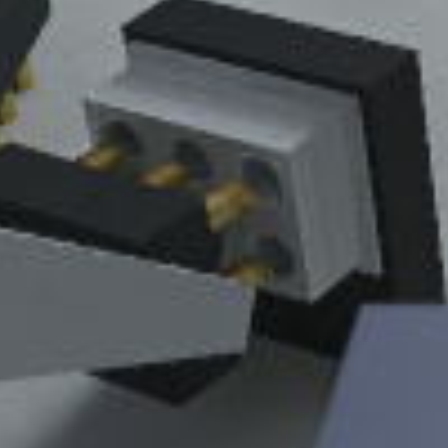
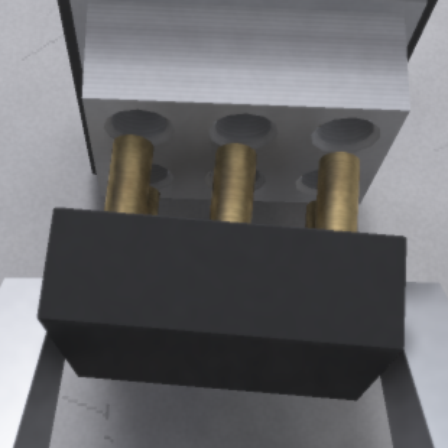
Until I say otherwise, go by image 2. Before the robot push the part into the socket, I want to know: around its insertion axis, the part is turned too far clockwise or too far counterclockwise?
Too far counterclockwise
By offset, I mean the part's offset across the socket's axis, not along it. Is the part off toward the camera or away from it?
away
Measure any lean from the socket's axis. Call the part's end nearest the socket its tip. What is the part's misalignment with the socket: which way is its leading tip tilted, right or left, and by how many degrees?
Right, 4 degrees
